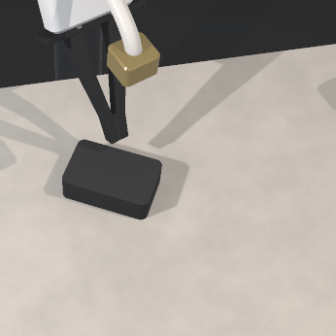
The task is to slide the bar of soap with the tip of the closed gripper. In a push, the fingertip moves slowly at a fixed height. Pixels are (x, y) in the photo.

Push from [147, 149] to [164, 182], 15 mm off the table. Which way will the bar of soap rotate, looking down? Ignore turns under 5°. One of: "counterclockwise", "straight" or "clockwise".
clockwise
